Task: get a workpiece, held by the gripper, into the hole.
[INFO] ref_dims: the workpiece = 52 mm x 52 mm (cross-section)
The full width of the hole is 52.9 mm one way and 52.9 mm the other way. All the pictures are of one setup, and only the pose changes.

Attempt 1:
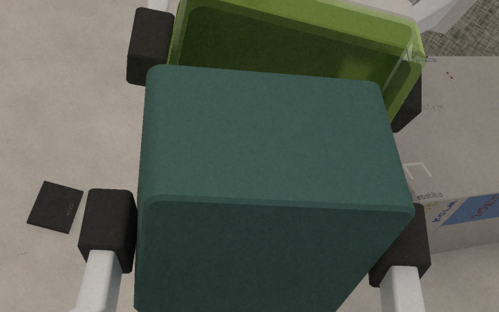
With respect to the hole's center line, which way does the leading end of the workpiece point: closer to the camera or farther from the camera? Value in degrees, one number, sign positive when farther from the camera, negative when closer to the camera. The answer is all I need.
-8
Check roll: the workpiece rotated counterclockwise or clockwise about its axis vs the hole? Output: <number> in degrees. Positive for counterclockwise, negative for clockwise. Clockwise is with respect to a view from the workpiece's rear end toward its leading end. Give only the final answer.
4
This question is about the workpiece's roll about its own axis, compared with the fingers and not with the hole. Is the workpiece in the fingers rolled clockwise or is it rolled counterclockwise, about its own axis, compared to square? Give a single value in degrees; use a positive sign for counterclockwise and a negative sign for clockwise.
-10
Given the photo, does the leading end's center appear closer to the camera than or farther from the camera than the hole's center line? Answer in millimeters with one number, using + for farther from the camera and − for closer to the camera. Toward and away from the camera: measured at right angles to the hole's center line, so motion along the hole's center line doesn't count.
2.1
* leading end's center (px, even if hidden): (245, 147)
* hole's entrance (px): (271, 119)

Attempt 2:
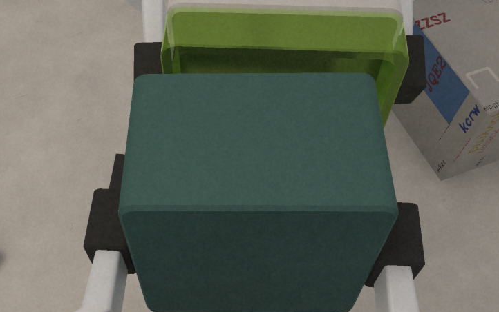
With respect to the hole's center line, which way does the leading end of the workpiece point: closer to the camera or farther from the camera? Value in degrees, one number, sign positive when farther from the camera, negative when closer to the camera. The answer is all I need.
2
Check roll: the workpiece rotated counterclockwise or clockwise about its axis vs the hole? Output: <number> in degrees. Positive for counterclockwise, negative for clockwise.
0
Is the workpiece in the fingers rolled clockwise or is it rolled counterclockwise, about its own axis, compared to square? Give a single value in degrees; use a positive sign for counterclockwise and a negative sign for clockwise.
0
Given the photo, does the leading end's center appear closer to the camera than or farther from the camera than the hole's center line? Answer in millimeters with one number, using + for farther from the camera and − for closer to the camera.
-8.0
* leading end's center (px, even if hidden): (249, 146)
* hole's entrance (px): (275, 126)

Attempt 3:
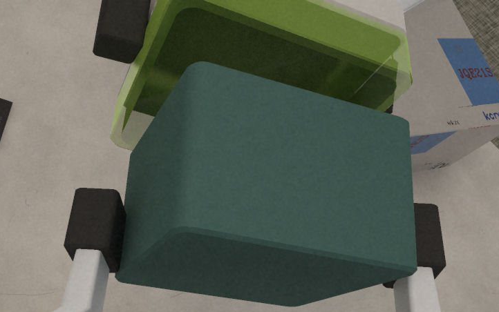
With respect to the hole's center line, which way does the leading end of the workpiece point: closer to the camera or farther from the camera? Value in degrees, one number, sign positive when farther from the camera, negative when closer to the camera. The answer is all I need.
-9
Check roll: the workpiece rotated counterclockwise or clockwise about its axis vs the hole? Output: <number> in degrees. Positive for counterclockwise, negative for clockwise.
0
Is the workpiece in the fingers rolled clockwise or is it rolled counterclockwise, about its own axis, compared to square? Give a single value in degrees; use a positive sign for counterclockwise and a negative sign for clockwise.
-24
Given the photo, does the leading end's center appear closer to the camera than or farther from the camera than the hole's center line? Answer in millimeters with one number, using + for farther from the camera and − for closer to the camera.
1.0
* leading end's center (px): (256, 139)
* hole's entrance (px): (246, 115)

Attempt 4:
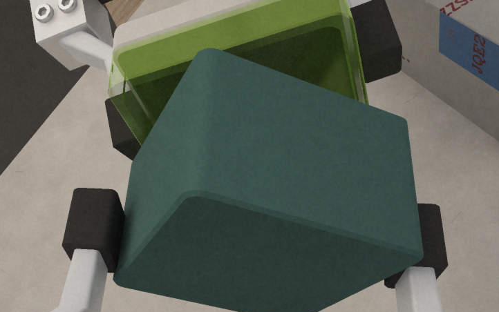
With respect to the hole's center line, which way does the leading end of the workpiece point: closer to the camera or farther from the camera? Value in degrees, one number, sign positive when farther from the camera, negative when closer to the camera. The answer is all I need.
-8
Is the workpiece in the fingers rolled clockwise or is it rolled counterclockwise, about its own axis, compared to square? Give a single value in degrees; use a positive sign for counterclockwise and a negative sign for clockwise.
-25
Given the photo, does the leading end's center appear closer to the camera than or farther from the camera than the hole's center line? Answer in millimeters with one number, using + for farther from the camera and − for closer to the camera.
-2.4
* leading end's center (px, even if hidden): (258, 144)
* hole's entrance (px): (255, 136)
